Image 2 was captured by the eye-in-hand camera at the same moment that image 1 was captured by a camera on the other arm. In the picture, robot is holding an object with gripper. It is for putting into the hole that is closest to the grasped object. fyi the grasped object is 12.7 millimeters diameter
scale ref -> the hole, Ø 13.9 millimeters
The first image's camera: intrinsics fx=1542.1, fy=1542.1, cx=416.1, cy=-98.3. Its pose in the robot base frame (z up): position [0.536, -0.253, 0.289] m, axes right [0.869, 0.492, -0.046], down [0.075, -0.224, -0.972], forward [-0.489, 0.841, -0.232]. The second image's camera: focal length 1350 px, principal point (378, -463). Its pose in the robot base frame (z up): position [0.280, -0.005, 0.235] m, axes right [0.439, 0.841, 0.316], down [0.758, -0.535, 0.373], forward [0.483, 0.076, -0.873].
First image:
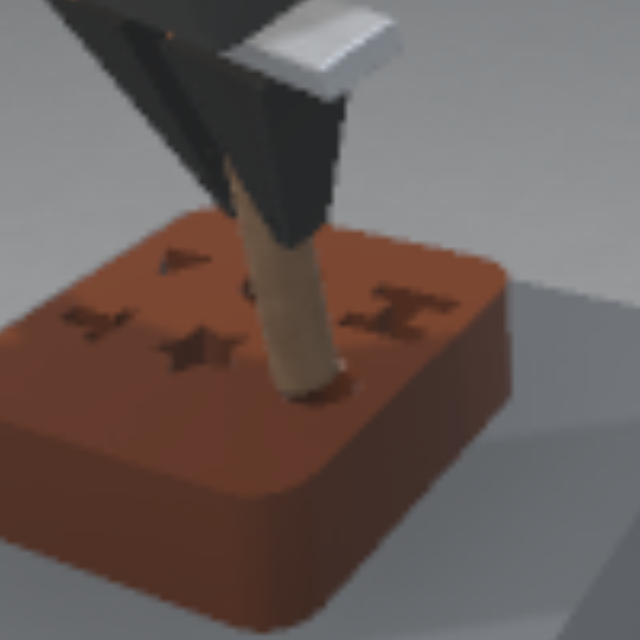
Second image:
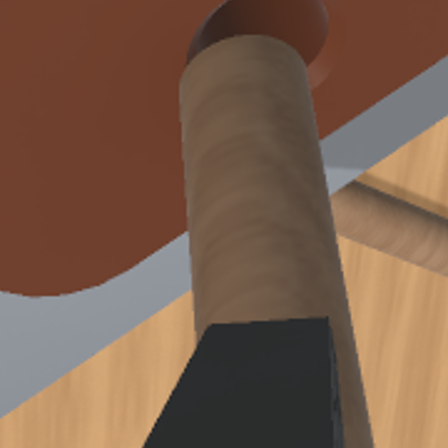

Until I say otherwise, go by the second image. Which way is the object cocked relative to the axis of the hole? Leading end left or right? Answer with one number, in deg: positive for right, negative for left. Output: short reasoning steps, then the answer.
Leading end at (243, 84)
20 mm back along its center line: (265, 262)
If it were straight, that would be at (296, 253)
The difference has a component of 32.6 px left
At about 12.02 px/mm, that's 32.6 / 12.02 = 2.7 mm
Its tail end leans asin(2.7 / 20) = 8° that way, so its leading end points right
Answer: 8
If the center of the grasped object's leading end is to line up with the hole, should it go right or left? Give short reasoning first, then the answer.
Leading end at (243, 84), hole at (267, 48)
Gap along the axis ≈ 3.4 mm
Pushed straight in, it lands at (235, 59)
Its miss has a component of 34.0 px left
Scale that way ≈ 10.09 px/mm
Offset = 34.0 / 10.09 = 3.4 mm
Answer: right
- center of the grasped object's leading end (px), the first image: (305, 372)
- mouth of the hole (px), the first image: (320, 381)
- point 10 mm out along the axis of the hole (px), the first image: (317, 334)
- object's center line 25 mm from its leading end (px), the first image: (281, 258)
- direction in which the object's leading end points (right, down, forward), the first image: [0.15, 0.94, 0.31]
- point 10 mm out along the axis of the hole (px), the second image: (293, 122)
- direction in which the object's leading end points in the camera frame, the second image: [-0.18, -0.40, 0.90]
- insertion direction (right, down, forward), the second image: [-0.32, -0.37, 0.87]
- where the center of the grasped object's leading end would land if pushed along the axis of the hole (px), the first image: (306, 388)
